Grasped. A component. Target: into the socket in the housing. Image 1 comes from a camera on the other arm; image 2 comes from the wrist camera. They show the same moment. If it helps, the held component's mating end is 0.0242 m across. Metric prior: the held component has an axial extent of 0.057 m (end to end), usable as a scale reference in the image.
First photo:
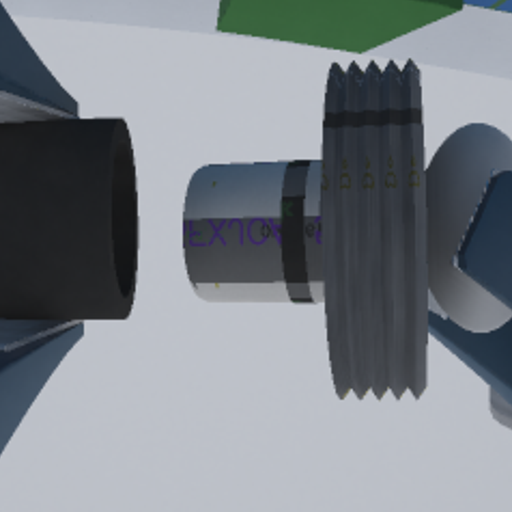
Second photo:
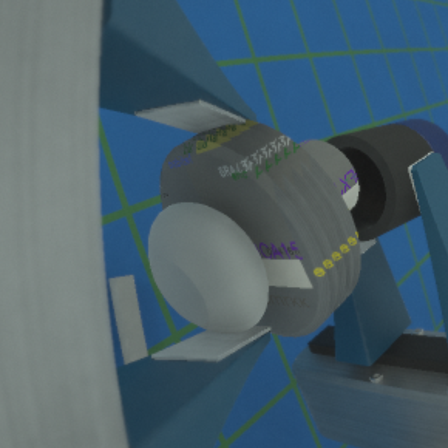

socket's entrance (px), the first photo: (124, 218)
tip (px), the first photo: (203, 233)
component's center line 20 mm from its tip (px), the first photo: (316, 231)
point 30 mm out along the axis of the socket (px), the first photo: (302, 214)
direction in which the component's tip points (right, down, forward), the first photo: [-0.95, 0.02, 0.33]
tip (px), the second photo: (325, 176)
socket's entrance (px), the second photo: (350, 189)
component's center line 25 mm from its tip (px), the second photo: (268, 220)
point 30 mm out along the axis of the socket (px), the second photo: (281, 214)
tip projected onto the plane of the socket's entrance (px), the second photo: (353, 167)
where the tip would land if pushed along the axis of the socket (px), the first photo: (130, 235)
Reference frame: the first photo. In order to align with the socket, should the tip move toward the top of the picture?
yes
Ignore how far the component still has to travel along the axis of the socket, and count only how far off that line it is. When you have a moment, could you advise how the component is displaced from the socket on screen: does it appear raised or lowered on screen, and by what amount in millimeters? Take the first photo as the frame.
Lowered, 2.9 mm
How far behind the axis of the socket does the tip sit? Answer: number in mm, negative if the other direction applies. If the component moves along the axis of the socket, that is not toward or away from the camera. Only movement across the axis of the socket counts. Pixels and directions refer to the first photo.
6.6
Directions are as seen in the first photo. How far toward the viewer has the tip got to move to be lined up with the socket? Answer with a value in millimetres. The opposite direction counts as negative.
6.6
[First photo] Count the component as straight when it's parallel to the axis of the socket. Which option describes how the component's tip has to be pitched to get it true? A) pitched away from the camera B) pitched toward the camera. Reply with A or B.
B
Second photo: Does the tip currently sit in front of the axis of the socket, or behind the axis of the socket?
in front
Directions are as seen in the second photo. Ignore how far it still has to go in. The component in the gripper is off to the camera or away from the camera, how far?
To the camera, 4.0 mm.
